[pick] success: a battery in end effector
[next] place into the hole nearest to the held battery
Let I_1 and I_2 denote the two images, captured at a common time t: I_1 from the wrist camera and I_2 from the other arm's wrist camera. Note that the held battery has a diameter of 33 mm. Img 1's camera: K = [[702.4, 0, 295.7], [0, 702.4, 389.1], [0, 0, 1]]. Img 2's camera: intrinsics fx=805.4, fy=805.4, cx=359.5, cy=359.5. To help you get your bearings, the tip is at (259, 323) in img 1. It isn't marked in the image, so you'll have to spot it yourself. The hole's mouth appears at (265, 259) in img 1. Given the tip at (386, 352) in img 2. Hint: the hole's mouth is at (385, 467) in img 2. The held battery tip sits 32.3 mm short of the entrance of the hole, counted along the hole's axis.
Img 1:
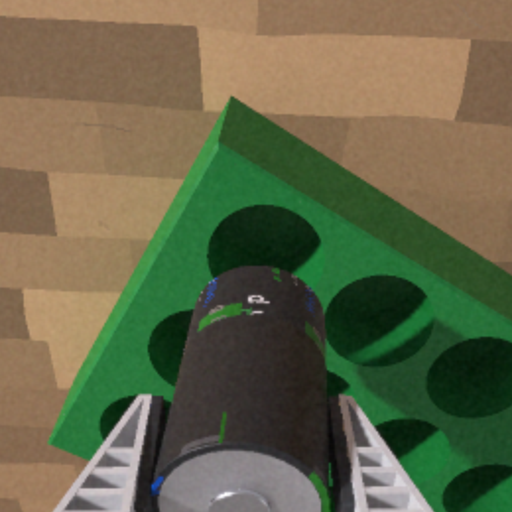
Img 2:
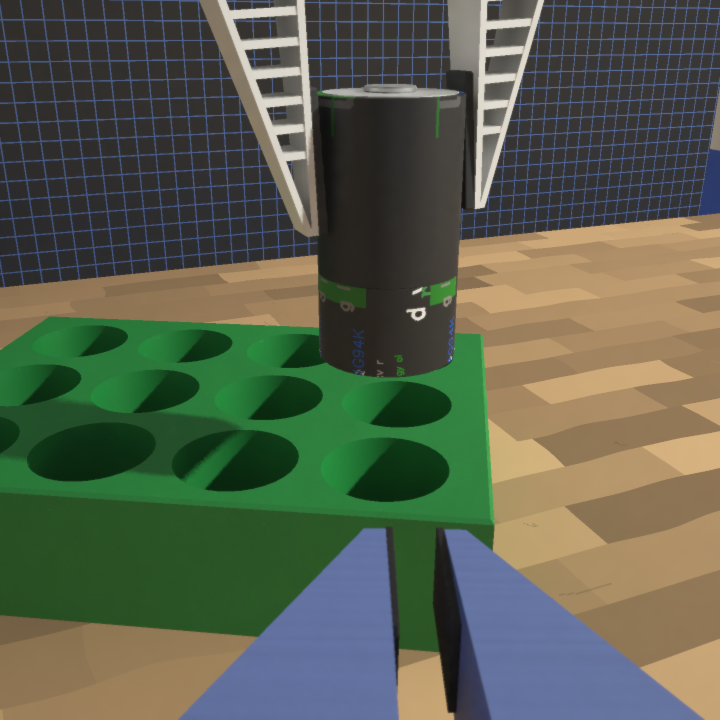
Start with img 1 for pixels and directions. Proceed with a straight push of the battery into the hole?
Yes. It's lined up and straight, so push it straight in.
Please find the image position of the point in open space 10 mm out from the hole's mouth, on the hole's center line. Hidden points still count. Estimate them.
(264, 277)
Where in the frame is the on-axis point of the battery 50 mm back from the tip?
(244, 466)
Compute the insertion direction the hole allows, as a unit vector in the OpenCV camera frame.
[0.02, -0.63, 0.78]
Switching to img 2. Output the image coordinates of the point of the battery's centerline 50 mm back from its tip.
(389, 143)
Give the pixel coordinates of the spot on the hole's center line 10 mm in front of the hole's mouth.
(385, 433)
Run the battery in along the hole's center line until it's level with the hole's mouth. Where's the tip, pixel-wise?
(385, 467)
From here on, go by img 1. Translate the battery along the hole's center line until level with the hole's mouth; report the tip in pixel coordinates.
(265, 259)
